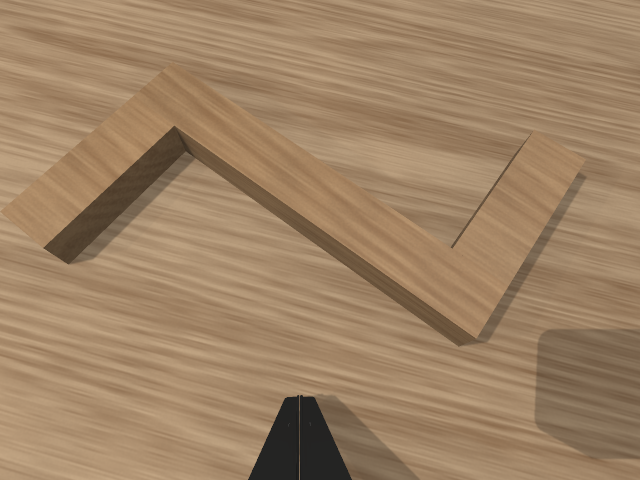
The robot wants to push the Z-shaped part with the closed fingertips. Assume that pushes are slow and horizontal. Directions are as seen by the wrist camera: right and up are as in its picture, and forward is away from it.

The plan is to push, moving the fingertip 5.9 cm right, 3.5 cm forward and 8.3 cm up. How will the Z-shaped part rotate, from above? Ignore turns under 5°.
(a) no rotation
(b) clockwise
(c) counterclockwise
c
